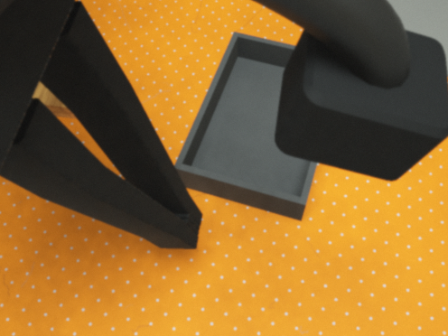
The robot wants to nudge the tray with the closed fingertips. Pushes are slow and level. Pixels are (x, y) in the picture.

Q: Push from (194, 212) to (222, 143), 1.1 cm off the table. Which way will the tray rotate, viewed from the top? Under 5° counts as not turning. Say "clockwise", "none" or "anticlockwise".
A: clockwise
